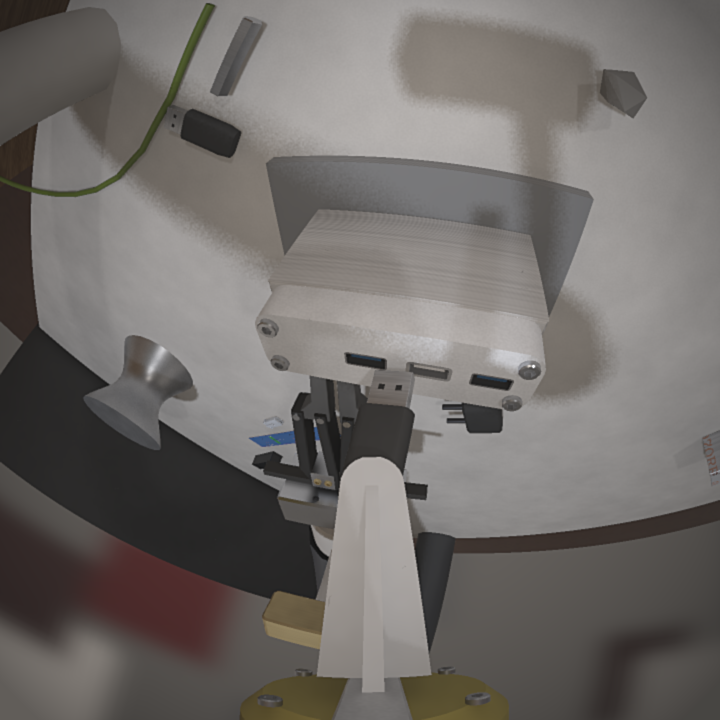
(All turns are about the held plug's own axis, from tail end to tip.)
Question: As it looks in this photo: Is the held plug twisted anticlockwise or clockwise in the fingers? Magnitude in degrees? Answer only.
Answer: 12° anticlockwise

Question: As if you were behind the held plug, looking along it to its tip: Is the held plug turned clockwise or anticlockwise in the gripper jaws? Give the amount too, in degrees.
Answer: 12° anticlockwise

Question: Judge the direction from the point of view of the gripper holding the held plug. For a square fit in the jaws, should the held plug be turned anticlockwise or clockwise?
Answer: Clockwise

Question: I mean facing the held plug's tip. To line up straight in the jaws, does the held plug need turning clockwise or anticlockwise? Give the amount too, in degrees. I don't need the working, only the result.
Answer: 12° anticlockwise
